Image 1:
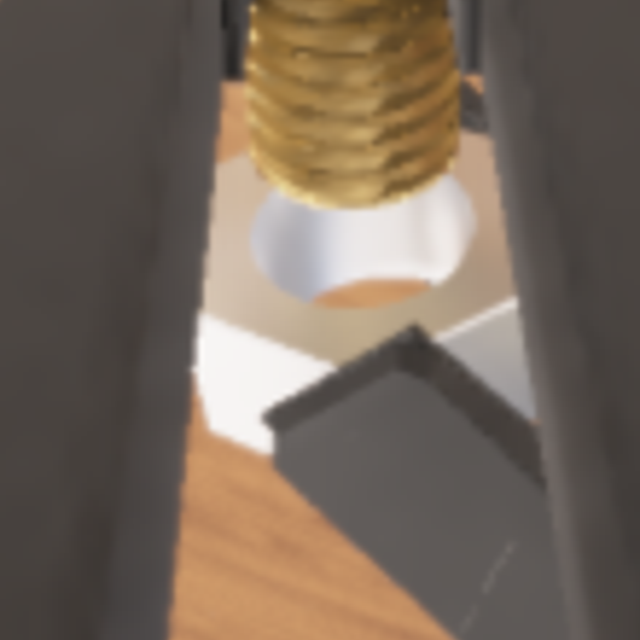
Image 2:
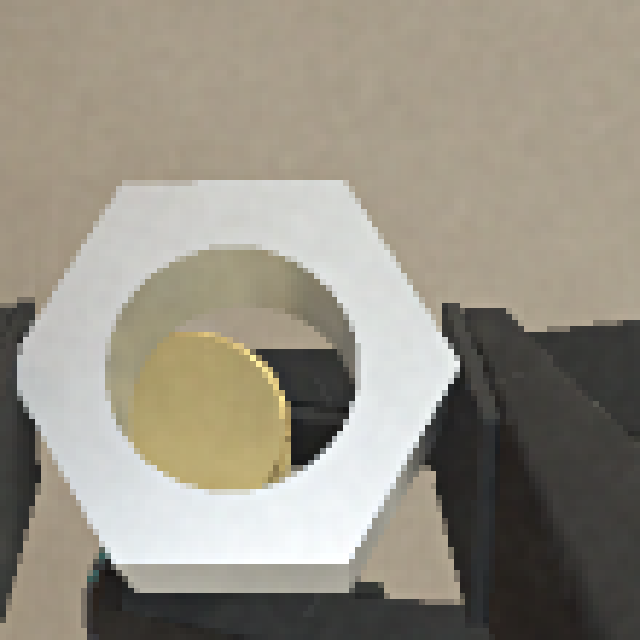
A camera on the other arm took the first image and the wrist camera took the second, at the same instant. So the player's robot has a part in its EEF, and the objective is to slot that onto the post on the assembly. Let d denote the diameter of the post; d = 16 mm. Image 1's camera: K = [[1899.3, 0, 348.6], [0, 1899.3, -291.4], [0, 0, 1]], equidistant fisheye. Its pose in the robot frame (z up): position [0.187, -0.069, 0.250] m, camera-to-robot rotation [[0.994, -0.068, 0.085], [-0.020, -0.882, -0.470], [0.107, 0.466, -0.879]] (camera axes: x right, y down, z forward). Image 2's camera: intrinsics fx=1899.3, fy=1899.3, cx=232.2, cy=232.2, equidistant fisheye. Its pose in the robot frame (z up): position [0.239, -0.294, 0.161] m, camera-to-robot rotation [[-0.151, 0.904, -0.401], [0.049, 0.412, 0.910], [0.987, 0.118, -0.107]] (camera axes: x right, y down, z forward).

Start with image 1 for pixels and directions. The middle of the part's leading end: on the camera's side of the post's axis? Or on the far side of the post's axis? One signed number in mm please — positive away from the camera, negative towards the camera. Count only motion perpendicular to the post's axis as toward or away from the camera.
-4.3
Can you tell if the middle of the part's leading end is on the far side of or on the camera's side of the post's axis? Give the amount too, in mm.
4.3 mm to the camera's side
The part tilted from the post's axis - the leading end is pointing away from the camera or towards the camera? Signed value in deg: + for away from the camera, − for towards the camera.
-4
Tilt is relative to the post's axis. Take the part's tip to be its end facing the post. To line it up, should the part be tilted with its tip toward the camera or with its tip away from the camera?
Tilt it 4° with its tip away from the camera.
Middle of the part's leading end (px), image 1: (361, 227)
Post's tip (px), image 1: (355, 148)
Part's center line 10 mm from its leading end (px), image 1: (376, 319)
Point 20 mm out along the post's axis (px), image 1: (361, 341)
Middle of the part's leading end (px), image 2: (243, 416)
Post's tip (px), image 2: (185, 426)
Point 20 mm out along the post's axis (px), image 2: (178, 329)
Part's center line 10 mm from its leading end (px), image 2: (234, 381)
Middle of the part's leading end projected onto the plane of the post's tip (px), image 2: (243, 434)
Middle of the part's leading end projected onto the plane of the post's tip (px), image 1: (360, 184)
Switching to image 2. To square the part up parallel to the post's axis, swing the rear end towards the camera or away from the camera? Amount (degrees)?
5 deg away
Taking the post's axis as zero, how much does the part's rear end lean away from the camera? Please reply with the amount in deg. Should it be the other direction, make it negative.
-5
